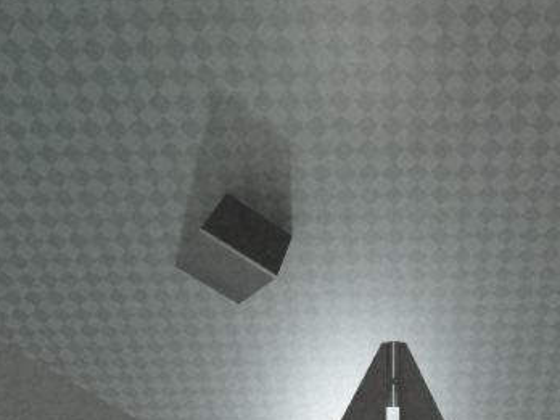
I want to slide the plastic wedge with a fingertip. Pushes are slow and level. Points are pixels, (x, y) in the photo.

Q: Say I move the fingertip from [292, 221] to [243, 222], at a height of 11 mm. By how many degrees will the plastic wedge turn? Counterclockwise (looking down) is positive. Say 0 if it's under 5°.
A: 20
